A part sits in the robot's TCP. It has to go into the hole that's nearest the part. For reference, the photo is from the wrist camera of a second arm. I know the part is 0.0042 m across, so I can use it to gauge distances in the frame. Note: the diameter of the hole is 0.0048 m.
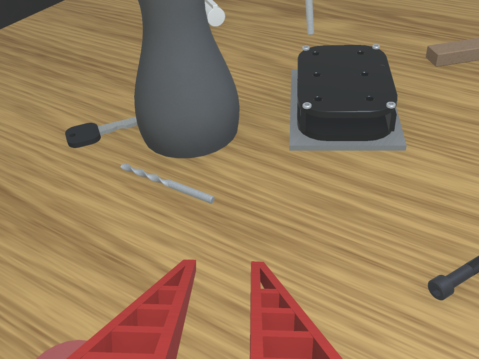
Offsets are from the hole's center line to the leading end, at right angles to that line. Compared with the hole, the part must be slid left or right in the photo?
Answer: Right
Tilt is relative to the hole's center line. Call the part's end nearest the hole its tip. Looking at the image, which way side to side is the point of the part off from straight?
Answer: Right
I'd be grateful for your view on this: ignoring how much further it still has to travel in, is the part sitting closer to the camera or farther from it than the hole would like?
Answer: farther
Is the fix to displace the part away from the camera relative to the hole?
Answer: No
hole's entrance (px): (316, 74)
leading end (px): (310, 33)
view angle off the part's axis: 69.2°
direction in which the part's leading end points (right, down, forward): [0.13, 0.81, 0.58]
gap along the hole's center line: 23.7 mm
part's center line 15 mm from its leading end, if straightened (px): (311, 9)
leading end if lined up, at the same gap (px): (318, 39)
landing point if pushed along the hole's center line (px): (309, 68)
